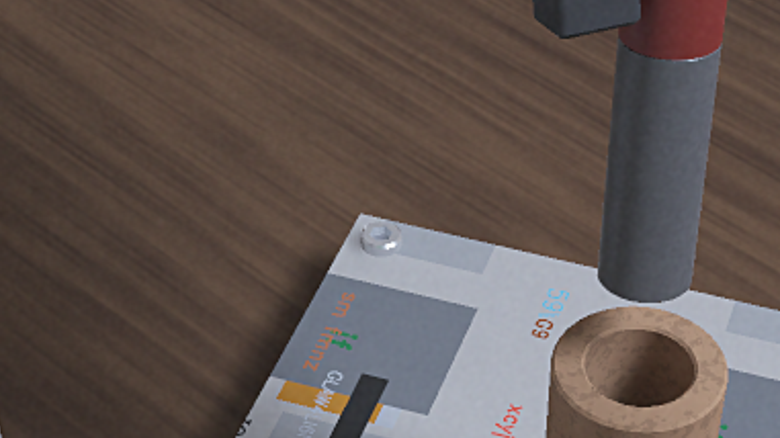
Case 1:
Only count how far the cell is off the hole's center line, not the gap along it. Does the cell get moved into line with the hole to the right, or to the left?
right
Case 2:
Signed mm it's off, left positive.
1 mm
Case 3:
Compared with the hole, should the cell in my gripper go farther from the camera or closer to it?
It should go closer to the camera.
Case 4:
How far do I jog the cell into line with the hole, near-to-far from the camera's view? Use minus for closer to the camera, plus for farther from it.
-3 mm
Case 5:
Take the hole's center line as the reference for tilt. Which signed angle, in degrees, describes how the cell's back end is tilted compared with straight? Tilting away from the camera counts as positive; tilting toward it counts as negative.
+9°
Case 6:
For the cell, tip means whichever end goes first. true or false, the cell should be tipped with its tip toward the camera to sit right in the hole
false
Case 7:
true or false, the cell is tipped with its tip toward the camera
true
